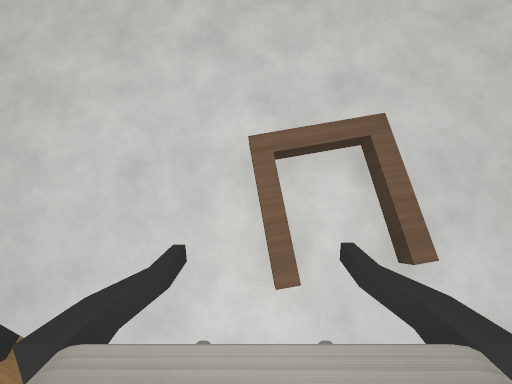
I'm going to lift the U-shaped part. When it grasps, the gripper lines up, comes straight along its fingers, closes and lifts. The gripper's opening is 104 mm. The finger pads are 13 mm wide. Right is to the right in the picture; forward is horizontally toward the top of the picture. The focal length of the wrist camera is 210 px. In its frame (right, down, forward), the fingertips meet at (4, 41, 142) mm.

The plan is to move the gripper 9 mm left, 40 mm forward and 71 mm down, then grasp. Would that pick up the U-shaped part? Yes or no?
Yes
